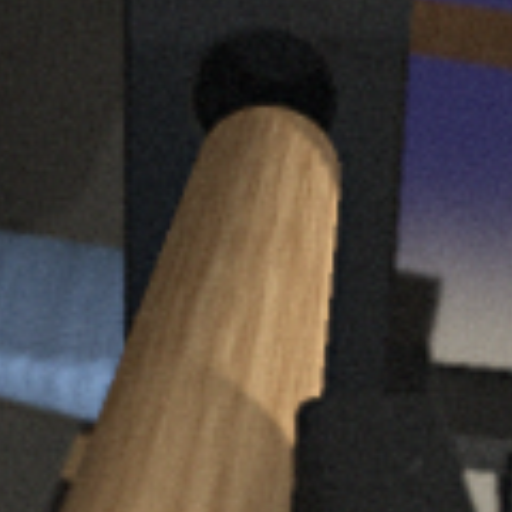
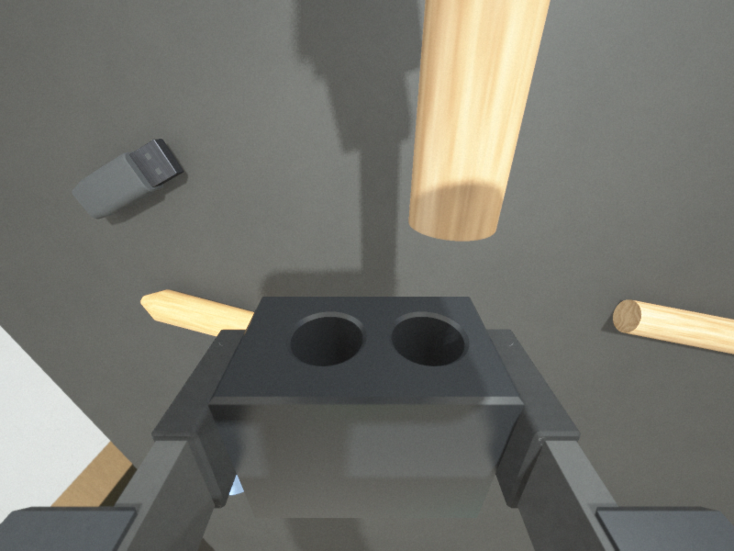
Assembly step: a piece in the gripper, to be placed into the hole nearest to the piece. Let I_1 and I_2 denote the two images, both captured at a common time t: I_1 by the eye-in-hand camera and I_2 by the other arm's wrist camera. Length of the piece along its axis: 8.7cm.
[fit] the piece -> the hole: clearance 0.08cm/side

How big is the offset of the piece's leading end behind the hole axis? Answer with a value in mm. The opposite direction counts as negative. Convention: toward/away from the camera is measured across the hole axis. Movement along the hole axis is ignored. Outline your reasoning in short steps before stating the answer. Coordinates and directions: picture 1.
Picture 1: leading end at [267, 175], hole at [260, 100]
Picture 2: leading end at [451, 223], hole at [427, 336]
Let g be the gap along the axis, d the offset away from picture 1's camera, and s the offset to the right in picture 1
s ≈ 2.4 mm
In picture 1 it looks 6.1 mm out along the axis: 0.29 g + 0.96 d - 0.03 s = 6.1
In picture 2 it looks 16.8 mm out along the axis: 0.76 g - 0.03 d - 0.65 s = 16.8
Solving: g = 24.1 mm, d = -0.9 mm
So: -0.9
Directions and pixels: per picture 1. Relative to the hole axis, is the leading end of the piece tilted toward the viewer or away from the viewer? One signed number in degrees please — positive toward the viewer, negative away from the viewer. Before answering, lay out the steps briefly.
Leading end at [267, 175]
50 mm back along its center line: [196, 479]
If it were straight, that would be at [196, 479]
The difference has a component of 0.0 px away from the viewer
At about 15.81 px/mm, that's 0.0 / 15.81 = 0.0 mm
Its tail end leans asin(0.0 / 50) = 0° that way
So: 0
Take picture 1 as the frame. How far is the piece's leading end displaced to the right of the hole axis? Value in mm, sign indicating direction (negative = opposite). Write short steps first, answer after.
Leading end at [267, 175], hole at [260, 100]
Gap along the axis ≈ 24.2 mm
Pushed straight in, it lands at [285, 97]
Its miss has a component of 23.4 px to the right
Scale that way ≈ 9.73 px/mm
Offset = 23.4 / 9.73 = 2.4 mm
So: 2.4
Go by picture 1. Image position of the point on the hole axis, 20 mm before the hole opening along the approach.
[242, 163]
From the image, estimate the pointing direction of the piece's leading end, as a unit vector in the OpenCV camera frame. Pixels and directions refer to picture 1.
[0.17, -0.32, 0.93]
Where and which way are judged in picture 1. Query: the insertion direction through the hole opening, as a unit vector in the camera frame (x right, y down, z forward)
[0.17, -0.32, 0.93]
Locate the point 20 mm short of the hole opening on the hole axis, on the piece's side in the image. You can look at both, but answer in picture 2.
[440, 242]
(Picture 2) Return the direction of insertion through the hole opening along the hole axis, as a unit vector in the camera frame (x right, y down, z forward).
[0.00, 0.85, 0.52]
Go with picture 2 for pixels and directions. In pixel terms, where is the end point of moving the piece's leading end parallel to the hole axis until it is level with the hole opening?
[432, 345]
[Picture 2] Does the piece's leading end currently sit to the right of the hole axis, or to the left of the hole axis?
Right
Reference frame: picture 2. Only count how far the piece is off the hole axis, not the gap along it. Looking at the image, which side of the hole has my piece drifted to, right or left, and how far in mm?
Right, 1.2 mm
